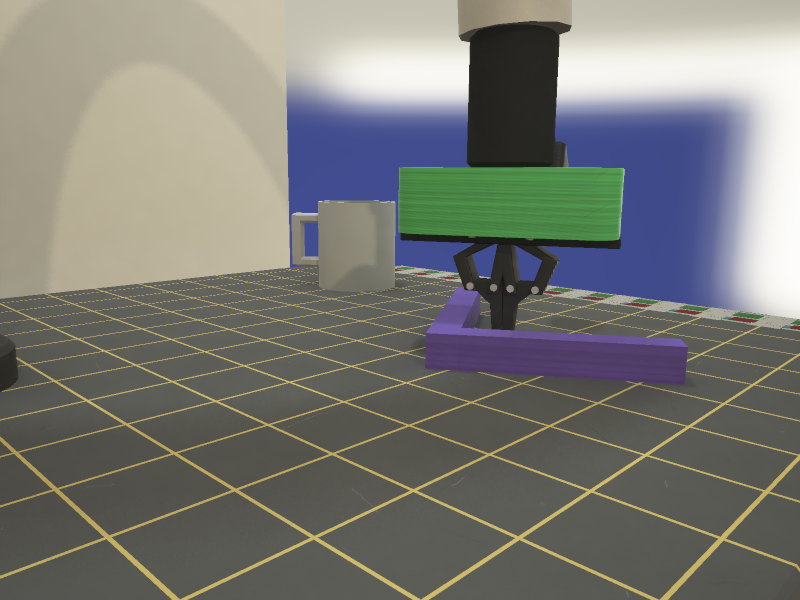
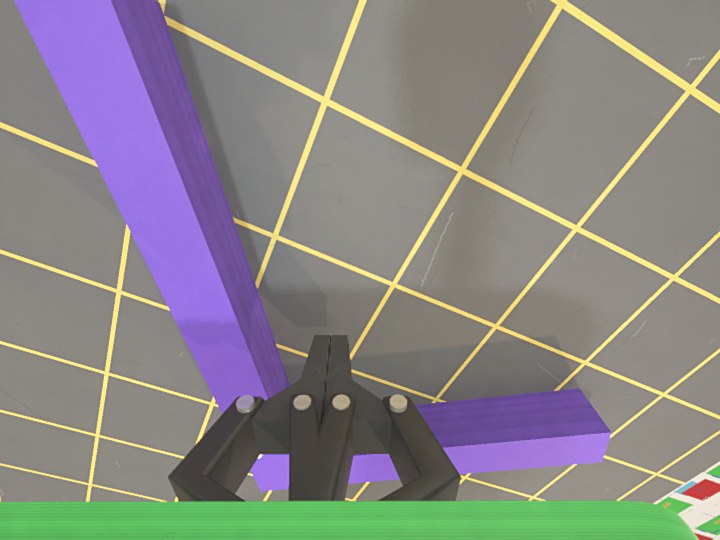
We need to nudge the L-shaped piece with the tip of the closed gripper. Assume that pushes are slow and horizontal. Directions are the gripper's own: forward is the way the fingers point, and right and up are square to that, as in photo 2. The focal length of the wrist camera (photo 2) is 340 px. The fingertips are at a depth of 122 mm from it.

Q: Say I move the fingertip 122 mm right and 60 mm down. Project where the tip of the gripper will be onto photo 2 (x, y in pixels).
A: (613, 454)

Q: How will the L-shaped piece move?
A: It slides, and turns clockwise by about 15° (seen from above).

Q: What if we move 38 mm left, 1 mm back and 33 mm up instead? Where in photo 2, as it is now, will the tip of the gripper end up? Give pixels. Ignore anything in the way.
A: (203, 271)

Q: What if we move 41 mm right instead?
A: (445, 350)

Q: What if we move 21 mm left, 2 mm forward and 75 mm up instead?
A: (236, 120)
